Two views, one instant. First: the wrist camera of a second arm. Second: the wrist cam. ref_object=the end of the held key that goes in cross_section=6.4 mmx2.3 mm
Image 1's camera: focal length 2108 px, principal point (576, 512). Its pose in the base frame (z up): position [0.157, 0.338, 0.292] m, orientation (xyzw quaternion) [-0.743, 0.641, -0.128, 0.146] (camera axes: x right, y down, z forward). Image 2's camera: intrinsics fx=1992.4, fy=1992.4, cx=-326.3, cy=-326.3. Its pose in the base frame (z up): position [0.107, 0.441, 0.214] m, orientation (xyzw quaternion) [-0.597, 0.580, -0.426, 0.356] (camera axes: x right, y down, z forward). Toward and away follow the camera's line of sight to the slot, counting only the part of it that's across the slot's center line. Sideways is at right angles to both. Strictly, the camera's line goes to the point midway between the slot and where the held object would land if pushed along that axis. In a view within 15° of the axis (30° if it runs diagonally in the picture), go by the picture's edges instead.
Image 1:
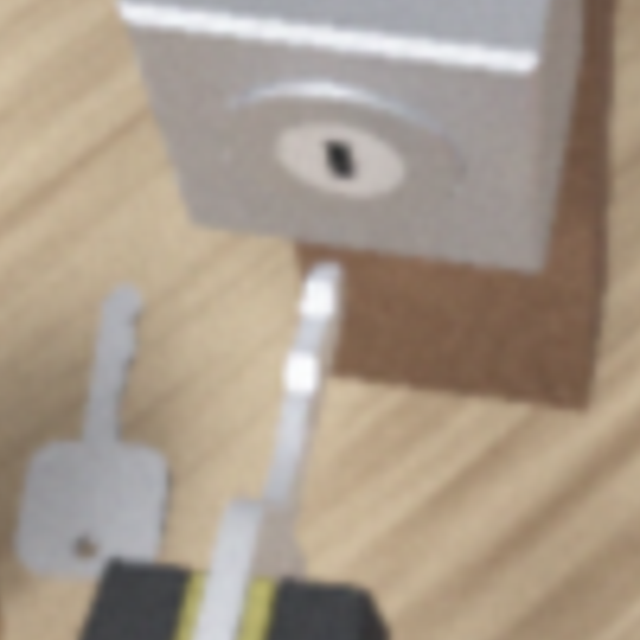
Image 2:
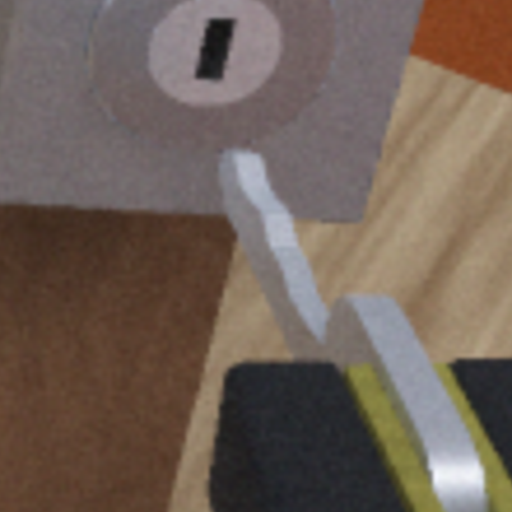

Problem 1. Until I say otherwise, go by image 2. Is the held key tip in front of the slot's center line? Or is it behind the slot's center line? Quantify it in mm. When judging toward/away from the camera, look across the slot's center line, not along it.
4.8 mm behind
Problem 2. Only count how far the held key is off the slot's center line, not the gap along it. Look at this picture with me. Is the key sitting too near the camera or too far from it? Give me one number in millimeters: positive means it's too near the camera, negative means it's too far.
-4.8 mm
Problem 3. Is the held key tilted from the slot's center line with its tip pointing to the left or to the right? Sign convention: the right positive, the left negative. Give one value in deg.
0
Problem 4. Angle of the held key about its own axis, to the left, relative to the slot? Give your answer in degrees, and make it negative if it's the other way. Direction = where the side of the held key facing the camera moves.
5
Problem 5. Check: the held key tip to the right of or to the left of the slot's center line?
Left
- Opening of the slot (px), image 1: (340, 159)
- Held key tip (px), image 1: (330, 270)
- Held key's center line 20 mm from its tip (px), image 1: (289, 456)
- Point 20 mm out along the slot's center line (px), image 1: (299, 343)
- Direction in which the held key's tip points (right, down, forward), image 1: [0.15, -0.91, 0.38]
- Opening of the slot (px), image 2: (214, 49)
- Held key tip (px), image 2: (233, 160)
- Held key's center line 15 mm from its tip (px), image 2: (286, 272)
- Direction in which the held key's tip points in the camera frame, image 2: [-0.03, -0.39, 0.92]
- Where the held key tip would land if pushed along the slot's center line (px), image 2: (204, 100)
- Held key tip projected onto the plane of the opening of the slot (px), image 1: (347, 190)
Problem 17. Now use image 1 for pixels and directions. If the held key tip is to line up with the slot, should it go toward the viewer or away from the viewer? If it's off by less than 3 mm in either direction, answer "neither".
Toward
